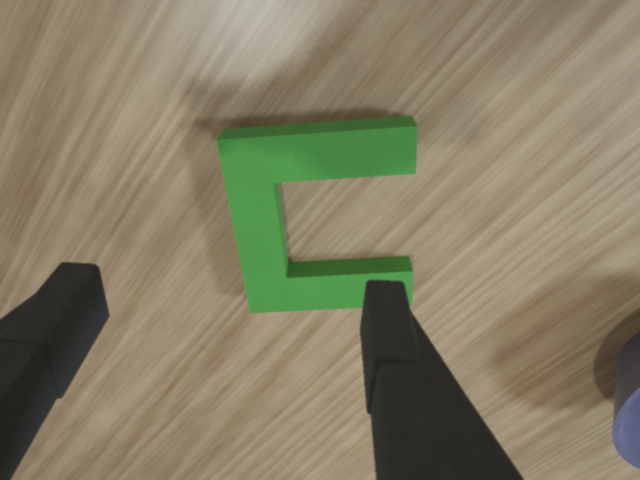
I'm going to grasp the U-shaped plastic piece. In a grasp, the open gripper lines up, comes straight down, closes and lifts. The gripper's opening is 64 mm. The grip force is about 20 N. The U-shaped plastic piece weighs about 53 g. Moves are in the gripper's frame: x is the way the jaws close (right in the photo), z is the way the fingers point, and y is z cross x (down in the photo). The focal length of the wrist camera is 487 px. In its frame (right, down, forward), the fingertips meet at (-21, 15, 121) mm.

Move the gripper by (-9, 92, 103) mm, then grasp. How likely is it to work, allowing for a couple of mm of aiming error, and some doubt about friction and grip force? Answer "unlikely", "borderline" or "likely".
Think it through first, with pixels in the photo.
Open fingertips: (193, 308) and (314, 314)
Their height above the table: 4 mm
Way in: clear.
The fingers overlap it by 9 mm from their tips.
They only catch its edge, so the first finger pushes it aside.
Answer: unlikely
